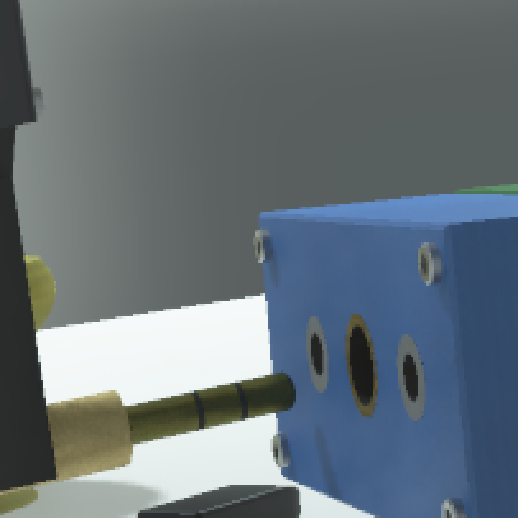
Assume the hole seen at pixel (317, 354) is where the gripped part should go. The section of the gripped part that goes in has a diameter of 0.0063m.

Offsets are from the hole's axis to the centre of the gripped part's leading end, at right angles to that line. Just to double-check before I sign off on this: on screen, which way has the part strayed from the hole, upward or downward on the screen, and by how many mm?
Downward, 5.1 mm
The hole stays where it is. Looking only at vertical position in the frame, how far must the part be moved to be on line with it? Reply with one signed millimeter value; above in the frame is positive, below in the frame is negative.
+5.1 mm
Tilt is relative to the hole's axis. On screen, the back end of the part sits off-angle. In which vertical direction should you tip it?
Up
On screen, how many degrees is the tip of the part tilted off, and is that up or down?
5.3°, up
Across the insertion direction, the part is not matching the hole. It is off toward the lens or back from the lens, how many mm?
Back from the lens, 9.3 mm.
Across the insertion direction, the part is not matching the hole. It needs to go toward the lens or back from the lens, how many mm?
Toward the lens, 9.3 mm.
